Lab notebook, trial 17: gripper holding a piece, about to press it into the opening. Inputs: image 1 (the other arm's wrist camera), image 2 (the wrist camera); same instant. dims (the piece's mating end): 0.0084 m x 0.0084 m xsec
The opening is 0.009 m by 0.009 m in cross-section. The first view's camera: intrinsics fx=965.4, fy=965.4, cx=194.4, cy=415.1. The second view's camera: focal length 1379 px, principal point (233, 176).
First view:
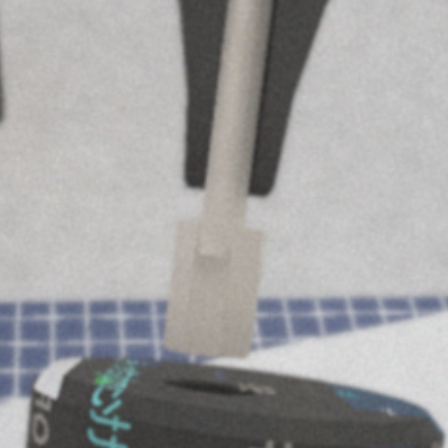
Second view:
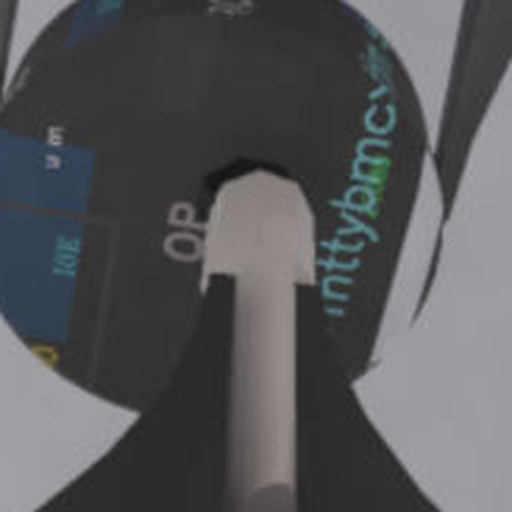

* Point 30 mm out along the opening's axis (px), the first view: (247, 83)
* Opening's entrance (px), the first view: (209, 387)
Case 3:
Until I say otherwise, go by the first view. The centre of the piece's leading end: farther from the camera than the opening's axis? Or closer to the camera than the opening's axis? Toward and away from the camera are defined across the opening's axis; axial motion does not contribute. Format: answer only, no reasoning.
Closer
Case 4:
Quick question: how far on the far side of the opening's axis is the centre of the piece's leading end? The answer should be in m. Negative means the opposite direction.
-0.0013
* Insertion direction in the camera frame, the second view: [0.03, -0.47, 0.88]
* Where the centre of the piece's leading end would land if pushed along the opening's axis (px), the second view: (261, 194)
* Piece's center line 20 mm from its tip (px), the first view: (232, 148)
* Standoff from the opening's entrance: 0.0036 m
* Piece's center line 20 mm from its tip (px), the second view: (256, 346)
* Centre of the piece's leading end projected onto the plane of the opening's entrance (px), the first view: (202, 388)
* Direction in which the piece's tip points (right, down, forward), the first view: [-0.12, 0.98, 0.15]
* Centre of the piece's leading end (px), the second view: (260, 214)
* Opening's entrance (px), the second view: (250, 205)
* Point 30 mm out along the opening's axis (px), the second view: (240, 411)
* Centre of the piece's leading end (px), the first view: (206, 352)
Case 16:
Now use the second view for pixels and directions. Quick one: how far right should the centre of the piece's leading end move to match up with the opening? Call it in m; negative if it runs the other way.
-0.0010
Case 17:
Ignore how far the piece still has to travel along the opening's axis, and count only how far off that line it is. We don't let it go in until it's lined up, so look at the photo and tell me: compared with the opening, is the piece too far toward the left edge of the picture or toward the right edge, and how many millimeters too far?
Toward the right edge, 1.0 mm
